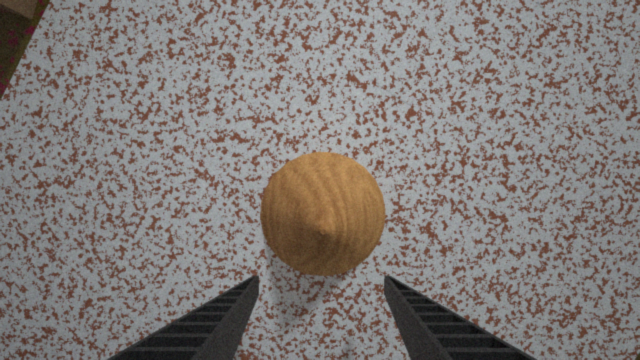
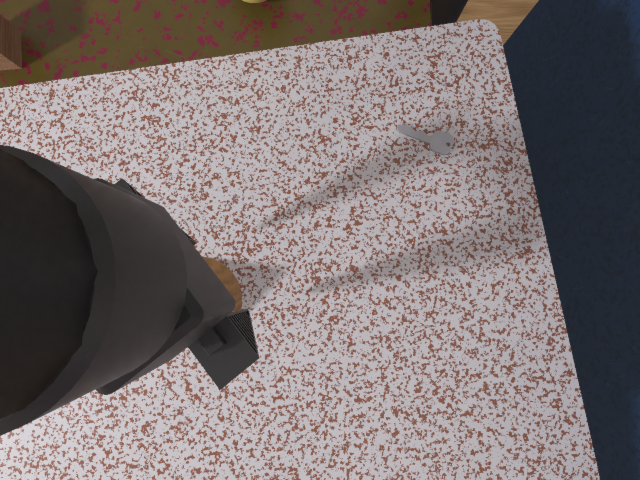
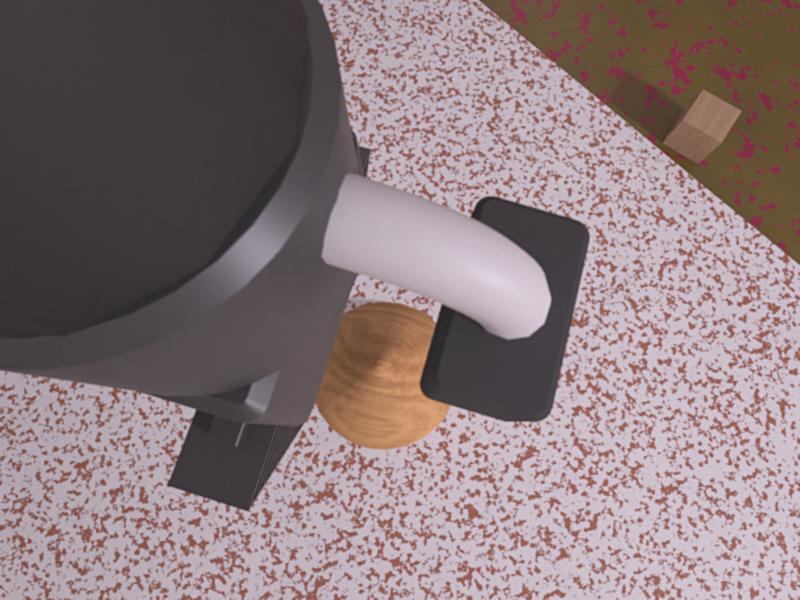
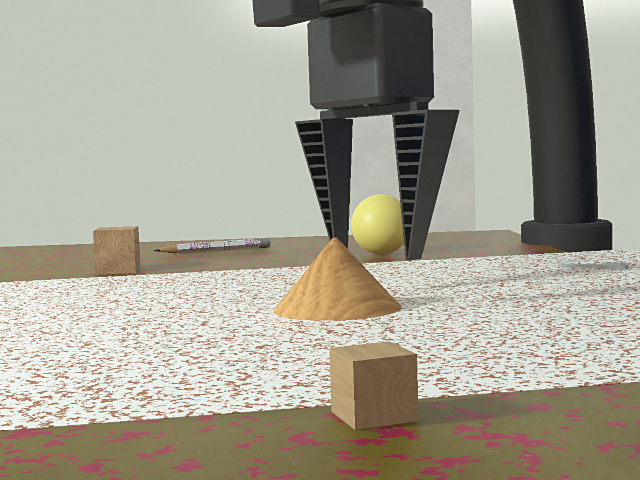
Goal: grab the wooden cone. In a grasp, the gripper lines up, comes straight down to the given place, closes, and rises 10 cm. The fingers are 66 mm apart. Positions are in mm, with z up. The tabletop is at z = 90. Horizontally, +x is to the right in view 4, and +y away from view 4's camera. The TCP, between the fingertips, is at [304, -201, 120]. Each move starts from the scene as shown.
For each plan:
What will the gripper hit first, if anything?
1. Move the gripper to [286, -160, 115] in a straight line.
Nothing
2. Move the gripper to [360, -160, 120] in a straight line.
Nothing
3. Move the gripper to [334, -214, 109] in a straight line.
Nothing
